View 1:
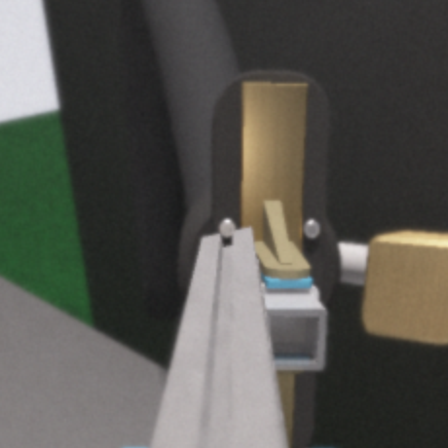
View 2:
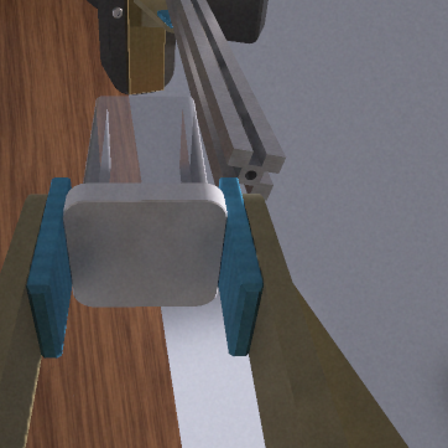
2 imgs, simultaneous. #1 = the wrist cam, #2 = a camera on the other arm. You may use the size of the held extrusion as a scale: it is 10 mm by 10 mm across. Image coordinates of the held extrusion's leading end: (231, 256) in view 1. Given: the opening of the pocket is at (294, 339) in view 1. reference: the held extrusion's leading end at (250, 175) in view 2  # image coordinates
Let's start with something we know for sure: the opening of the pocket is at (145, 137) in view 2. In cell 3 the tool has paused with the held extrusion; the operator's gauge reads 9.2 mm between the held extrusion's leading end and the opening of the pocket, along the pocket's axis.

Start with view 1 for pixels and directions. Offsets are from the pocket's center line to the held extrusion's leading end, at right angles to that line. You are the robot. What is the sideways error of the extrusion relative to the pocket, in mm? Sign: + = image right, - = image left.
-14.4 mm

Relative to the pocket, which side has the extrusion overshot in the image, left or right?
Left
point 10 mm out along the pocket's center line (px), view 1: (300, 351)
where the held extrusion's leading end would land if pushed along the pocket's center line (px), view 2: (260, 209)

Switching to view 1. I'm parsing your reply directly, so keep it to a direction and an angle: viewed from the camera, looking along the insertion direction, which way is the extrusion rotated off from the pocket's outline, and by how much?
counterclockwise 13°

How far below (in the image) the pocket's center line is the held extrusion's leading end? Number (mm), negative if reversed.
-19.6
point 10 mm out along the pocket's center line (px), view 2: (145, 103)
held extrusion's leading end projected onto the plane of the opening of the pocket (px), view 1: (229, 250)
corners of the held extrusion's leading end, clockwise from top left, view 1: (202, 237), (251, 226), (260, 275), (213, 285)

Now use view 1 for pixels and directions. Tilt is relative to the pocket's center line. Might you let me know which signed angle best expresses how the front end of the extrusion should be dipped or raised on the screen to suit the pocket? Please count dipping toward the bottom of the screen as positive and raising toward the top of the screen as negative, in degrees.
+2°
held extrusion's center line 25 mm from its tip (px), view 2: (226, 110)
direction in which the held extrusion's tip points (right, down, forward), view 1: [0.00, -0.38, 0.92]
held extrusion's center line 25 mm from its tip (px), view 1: (231, 282)
